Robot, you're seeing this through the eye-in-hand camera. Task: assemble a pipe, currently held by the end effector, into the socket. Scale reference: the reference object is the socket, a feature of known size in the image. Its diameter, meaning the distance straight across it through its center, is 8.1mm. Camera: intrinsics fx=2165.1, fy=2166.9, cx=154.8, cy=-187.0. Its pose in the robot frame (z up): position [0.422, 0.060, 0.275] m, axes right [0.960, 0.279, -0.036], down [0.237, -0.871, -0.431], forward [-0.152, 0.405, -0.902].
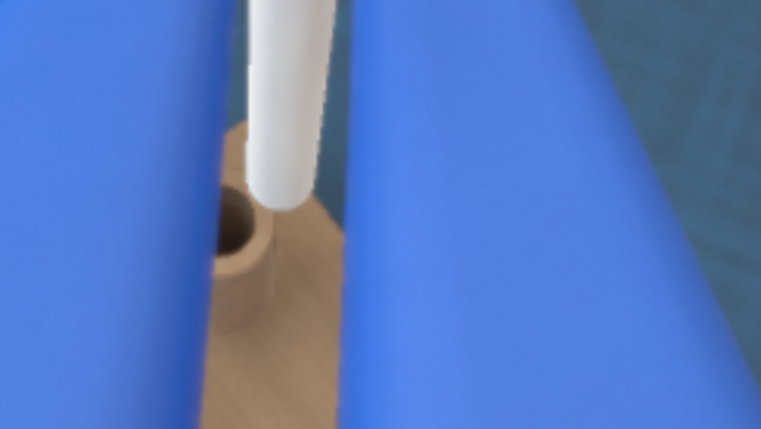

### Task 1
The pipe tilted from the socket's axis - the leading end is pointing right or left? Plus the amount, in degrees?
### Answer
0 degrees

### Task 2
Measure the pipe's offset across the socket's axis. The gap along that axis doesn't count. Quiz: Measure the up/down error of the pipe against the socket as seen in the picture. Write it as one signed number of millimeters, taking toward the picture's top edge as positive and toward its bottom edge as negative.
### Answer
-5.5 mm

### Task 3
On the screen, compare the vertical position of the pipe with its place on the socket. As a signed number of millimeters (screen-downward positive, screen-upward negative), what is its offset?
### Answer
+5.5 mm

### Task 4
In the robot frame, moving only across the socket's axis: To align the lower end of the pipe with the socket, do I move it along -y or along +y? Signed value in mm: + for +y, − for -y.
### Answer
3.6

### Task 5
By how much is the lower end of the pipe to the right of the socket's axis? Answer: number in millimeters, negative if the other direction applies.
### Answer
6.0

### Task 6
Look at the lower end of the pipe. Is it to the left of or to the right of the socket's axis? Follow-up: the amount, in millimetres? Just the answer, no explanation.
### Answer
right, 6.0 mm

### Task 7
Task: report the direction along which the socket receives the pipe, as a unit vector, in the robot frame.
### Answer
[0.00, 0.00, -1.00]

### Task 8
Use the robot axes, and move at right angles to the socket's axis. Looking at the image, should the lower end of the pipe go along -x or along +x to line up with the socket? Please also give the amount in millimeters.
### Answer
-x, 7.3 mm

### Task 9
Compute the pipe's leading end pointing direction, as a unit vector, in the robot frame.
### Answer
[0.00, 0.00, -1.00]

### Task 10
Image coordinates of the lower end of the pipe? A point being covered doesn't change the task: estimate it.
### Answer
(280, 177)

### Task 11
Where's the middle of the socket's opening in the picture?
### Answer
(219, 220)

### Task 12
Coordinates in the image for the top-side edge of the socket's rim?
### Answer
(218, 184)

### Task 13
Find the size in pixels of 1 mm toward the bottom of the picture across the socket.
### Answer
9.0

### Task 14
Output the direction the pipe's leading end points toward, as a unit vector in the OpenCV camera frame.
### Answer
[0.03, 0.43, 0.90]

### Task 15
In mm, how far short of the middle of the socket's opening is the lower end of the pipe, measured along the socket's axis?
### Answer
Unclear from nearly end-on: probably 28 to 53 mm. A look from the side would help.

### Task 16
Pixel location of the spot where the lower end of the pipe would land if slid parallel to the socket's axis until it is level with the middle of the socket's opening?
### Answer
(275, 269)

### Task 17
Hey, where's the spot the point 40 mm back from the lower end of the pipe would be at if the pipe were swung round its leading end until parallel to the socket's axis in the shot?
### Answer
(289, 30)
